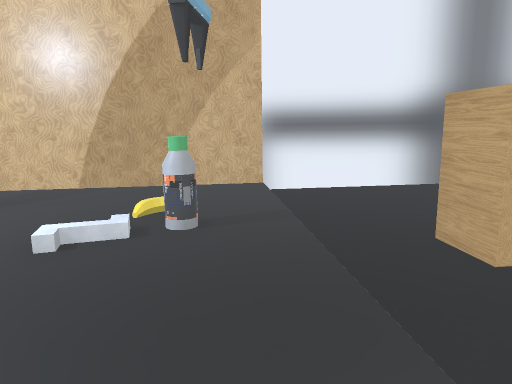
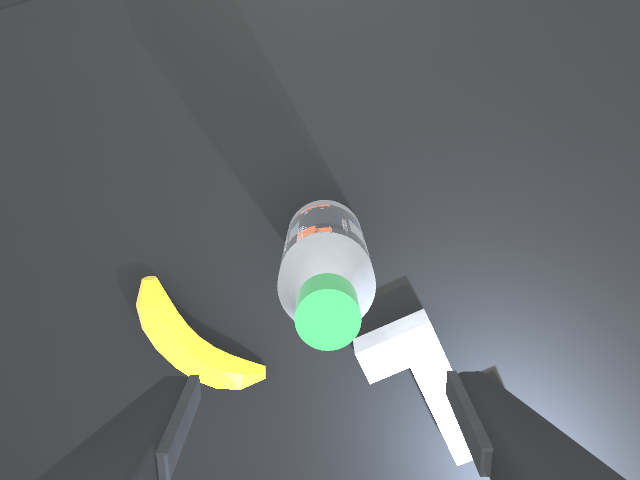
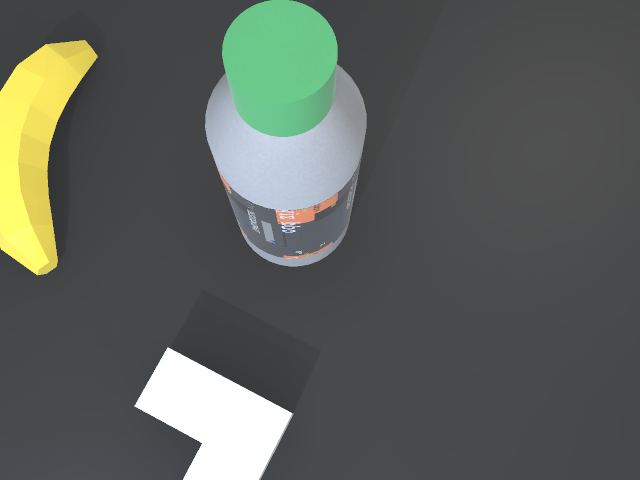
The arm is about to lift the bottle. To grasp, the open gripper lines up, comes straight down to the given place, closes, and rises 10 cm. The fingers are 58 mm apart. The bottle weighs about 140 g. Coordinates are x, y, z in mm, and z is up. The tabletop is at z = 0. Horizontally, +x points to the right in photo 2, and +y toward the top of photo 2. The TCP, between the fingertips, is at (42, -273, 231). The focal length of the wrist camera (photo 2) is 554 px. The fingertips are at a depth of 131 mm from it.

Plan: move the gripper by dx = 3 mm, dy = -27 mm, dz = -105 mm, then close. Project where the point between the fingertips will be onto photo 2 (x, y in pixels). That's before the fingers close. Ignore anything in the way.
(328, 314)

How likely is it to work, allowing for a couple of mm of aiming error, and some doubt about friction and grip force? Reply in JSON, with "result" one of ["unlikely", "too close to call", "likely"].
{"result": "likely"}
